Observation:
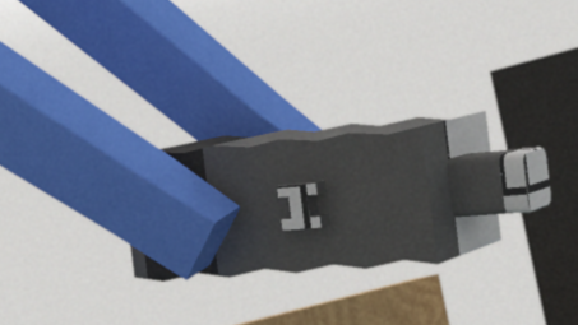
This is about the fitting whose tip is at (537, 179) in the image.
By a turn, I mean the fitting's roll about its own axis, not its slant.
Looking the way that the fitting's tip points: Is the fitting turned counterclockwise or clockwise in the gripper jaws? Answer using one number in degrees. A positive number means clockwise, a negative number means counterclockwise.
-11
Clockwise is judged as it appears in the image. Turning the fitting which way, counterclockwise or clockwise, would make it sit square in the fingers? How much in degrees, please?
Counterclockwise, 11 deg
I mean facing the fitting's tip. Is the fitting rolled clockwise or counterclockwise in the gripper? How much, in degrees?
Clockwise, 11 deg
